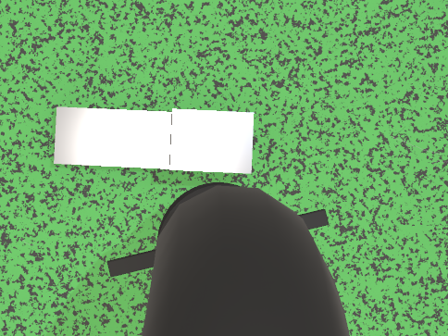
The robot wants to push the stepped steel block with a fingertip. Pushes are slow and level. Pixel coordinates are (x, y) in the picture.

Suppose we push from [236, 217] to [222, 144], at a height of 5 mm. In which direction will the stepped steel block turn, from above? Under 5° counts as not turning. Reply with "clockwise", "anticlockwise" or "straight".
anticlockwise

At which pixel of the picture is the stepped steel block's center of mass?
[181, 140]

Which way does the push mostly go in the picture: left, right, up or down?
up
